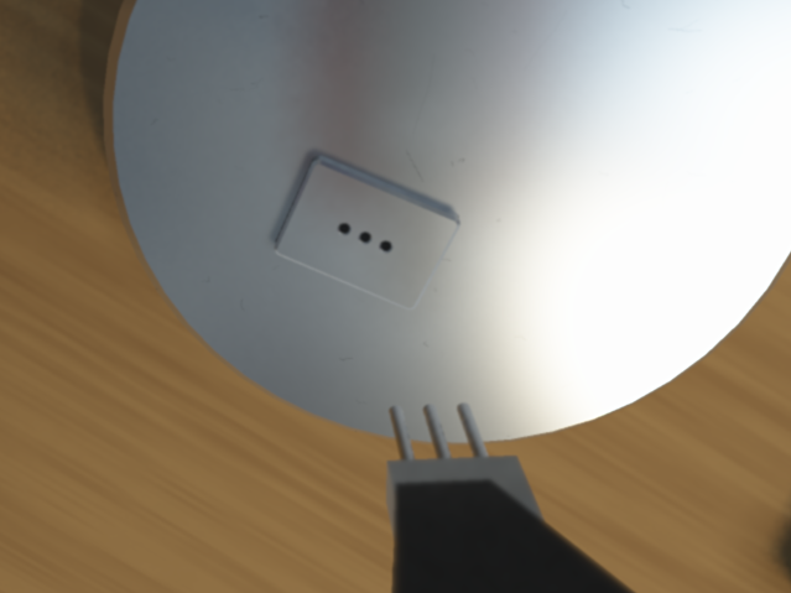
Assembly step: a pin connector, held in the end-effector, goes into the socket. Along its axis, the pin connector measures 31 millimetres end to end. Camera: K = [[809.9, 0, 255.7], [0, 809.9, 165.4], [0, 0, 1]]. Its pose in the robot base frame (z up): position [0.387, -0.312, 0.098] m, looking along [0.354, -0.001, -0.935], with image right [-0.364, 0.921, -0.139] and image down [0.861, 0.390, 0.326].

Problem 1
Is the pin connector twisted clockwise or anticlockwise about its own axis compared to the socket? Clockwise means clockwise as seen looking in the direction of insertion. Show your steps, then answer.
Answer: Across its tip, its midline runs from [389, 411] to [469, 407]
Matched to the socket, that would run from [393, 398] to [464, 420]
So it's rolled about 24° anticlockwise
Answer: anticlockwise
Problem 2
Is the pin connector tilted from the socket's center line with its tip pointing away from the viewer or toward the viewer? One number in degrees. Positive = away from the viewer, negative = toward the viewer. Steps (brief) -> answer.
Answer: Tip at [429, 409]
10 mm back along its center line: [461, 514]
If it were straight, that would be at [438, 504]
The difference has a component of 10.5 px away from the viewer
At about 12.72 px/mm, that's 10.5 / 12.72 = 0.8 mm
Its back end leans asin(0.8 / 10) = 5° that way, so its tip points toward the viewer
Answer: -5
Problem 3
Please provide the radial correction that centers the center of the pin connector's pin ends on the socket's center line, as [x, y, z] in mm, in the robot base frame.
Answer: [2.2, -4.7, 0.0]
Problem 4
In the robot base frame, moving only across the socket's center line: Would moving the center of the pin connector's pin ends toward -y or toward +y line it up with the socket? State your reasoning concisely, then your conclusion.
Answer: Move to the right ≈ -5.2 mm, along [-0.44, 0.90, 0.00]
Move away from the viewer ≈ -0.1 mm, along [0.90, 0.44, 0.00]
y: -5.2 × 0.9 + -0.1 × 0.44 = -4.7 mm
Answer: -y
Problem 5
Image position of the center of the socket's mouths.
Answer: [365, 238]
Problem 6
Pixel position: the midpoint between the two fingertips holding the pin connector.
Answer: [436, 532]
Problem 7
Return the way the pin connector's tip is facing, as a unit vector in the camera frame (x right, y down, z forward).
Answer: [-0.01, -0.39, 0.92]
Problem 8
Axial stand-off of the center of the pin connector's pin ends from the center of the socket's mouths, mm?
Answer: 31.5 mm
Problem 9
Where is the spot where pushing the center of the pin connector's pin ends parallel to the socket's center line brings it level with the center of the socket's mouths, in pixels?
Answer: [412, 238]
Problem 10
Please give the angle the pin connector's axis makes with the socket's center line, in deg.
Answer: 9
